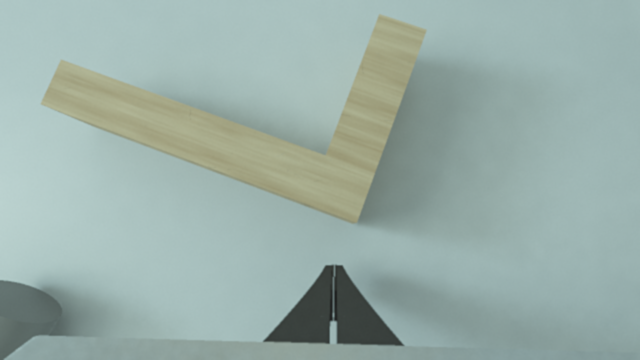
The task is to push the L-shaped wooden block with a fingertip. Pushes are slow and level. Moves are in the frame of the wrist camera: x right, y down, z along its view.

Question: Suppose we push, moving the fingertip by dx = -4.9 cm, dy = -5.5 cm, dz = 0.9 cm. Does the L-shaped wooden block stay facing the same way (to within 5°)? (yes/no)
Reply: no

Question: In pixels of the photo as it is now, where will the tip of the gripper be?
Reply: [219, 145]
